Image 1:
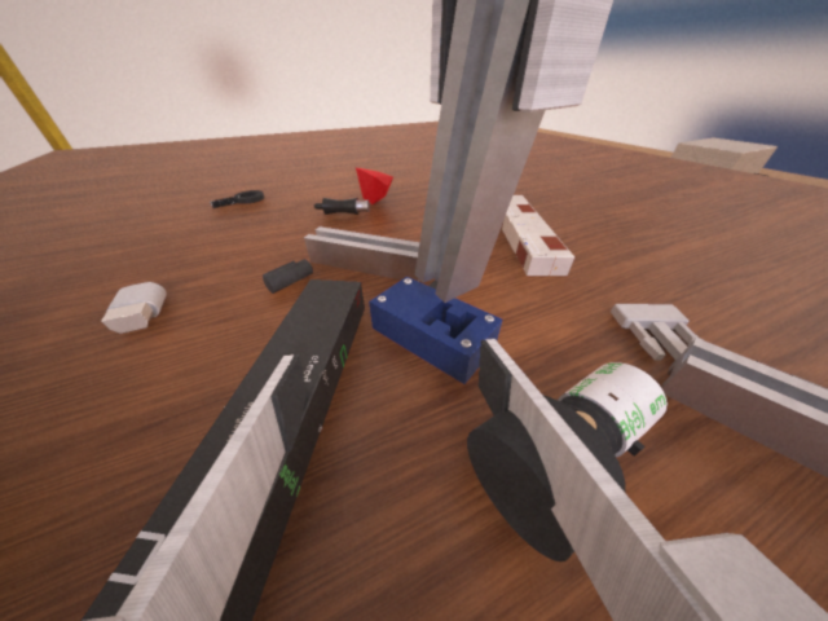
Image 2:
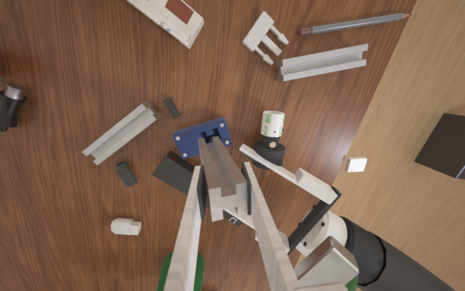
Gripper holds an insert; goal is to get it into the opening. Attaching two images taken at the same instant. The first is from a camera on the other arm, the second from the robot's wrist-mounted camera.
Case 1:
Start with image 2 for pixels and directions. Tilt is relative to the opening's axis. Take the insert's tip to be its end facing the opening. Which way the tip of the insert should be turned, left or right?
It should be turned to the right.

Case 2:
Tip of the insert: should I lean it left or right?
Right.

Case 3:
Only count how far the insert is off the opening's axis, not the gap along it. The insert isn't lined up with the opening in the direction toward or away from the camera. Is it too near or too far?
Too far

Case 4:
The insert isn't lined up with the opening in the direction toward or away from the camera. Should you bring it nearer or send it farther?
Nearer

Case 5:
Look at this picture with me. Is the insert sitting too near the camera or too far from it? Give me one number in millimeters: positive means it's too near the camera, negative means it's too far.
-2.1 mm

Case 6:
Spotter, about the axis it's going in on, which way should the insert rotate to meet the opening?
Counterclockwise

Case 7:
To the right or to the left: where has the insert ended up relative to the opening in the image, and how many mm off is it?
To the left, 1.8 mm

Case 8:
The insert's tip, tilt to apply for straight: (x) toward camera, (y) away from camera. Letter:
x

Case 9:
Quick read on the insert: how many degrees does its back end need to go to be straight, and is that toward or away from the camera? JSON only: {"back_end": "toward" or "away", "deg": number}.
{"back_end": "away", "deg": 3}

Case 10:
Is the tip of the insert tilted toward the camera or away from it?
away
